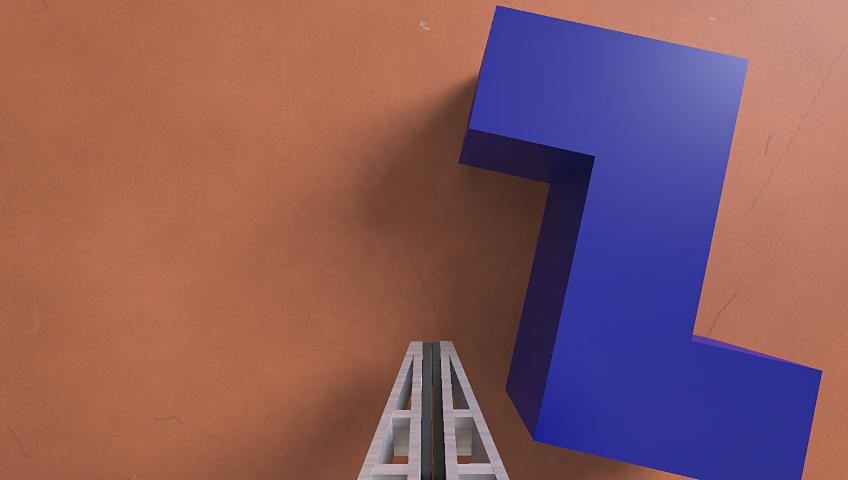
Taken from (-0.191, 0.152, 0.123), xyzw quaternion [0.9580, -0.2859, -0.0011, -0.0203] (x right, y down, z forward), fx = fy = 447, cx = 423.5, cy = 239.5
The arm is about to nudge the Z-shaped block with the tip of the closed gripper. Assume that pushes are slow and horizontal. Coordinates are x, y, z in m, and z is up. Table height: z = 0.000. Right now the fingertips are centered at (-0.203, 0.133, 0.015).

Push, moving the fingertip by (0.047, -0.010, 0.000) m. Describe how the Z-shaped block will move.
It slides, and turns counterclockwise by about 30° (seen from above).
